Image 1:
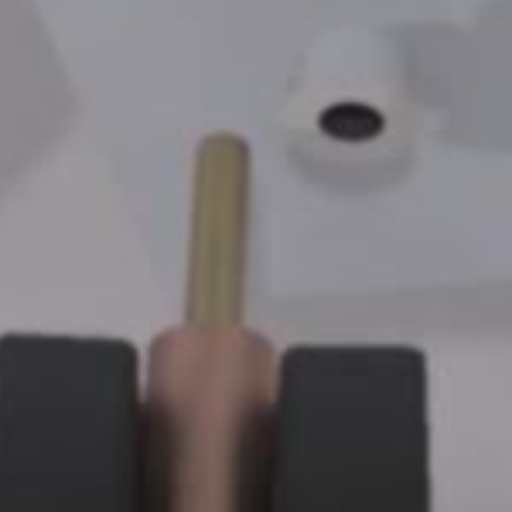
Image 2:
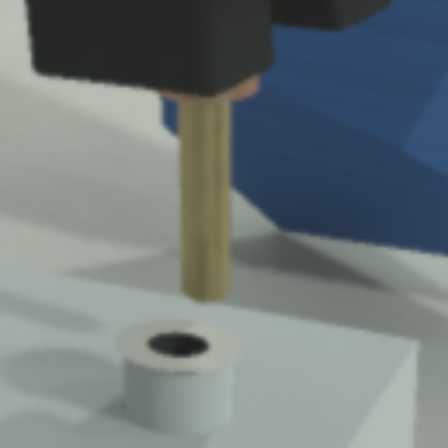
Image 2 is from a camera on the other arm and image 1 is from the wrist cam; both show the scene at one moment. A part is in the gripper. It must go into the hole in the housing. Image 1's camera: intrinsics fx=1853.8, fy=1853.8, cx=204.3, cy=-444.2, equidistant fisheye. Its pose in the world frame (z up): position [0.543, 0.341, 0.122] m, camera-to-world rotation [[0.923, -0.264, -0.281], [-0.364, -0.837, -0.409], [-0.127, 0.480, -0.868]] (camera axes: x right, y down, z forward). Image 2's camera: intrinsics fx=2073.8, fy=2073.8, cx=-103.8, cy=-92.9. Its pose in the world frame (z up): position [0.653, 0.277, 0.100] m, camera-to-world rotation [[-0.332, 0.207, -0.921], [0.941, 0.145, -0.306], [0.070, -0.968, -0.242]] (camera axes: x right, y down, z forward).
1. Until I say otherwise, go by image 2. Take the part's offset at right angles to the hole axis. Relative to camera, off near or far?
Far
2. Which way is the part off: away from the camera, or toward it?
away
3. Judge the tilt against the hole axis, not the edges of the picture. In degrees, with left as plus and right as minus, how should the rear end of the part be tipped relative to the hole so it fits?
-2°
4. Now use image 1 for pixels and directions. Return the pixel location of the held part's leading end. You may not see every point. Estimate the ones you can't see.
(223,143)
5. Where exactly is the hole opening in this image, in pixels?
(351,121)
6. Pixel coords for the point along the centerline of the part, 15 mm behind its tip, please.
(214,317)
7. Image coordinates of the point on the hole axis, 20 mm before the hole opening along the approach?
(334,362)
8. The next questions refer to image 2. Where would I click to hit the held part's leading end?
(206,296)
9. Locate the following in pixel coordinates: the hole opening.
(178,345)
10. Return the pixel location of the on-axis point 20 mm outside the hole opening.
(183,93)
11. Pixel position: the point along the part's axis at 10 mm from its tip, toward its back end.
(205,180)
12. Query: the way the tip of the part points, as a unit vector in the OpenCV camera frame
[0.05, 0.97, 0.25]
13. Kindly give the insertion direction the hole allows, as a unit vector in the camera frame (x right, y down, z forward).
[0.01, 0.98, 0.20]
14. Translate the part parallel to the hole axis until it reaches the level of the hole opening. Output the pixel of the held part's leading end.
(206,299)
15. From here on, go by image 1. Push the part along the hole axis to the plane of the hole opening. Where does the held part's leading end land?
(224,141)
